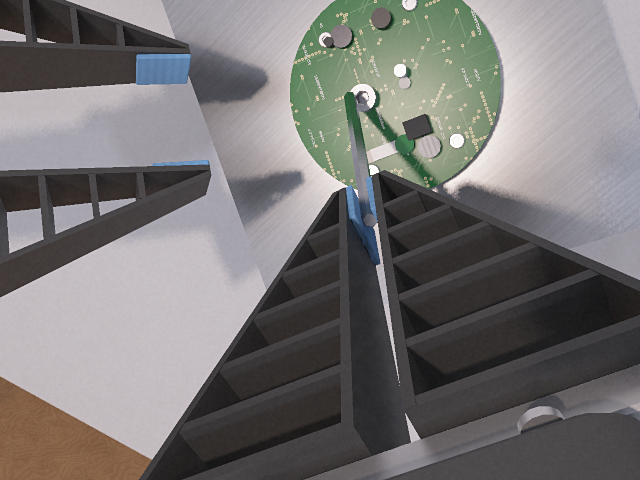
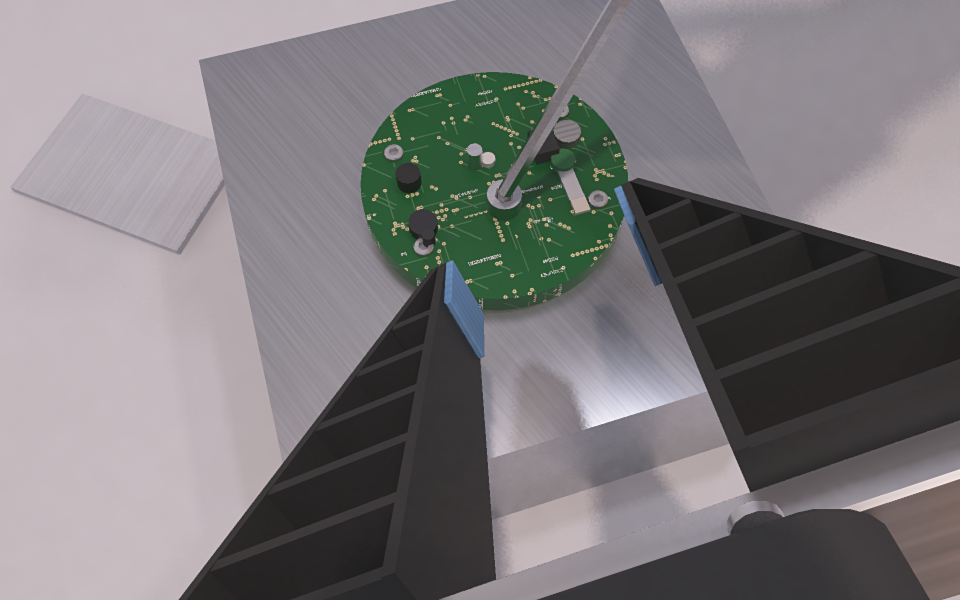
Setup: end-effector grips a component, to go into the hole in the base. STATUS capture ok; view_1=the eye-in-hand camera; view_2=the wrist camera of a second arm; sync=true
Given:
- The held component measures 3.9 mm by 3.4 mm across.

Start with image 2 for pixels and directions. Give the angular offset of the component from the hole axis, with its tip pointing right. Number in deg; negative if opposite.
-23
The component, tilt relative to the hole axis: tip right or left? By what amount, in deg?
left, 23°
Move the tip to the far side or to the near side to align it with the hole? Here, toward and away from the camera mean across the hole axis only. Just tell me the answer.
far side
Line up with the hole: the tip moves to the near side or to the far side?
far side
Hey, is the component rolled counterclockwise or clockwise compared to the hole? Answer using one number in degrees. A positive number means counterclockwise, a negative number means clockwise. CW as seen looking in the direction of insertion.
3
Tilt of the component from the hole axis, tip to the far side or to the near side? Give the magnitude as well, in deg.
near side, 16°
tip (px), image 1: [349, 96]
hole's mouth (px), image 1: [362, 97]
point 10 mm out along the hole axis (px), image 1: [355, 95]
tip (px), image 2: [504, 192]
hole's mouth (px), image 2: [504, 194]
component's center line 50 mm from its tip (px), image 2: [605, 24]
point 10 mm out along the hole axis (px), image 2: [505, 172]
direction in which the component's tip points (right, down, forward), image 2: [-0.40, 0.58, 0.71]
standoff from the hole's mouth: 5.5 mm
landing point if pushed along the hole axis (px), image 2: [504, 204]
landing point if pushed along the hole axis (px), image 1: [353, 98]
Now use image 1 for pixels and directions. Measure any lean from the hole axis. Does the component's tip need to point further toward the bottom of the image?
Yes
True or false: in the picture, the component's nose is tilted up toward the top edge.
True
